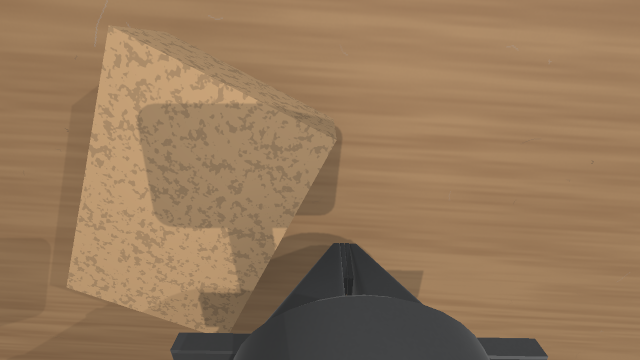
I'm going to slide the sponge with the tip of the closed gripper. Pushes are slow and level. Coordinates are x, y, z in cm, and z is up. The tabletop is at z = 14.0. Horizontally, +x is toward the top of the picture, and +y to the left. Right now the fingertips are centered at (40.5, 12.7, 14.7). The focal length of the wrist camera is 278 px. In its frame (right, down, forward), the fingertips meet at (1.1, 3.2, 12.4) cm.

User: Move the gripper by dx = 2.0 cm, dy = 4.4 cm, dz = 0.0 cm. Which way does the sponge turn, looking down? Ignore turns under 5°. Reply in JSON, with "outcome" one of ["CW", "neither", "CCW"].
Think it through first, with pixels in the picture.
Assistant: The push goes from (344, 251) to (240, 211).
In the picture, it goes mostly left.
The center of mass is at (199, 203). Projected to the push's height, it's at (206, 194).
The push's line passes through the center of mass.
Pushing left, through the center of mass, slides it with almost no turn.
Answer: {"outcome": "neither"}
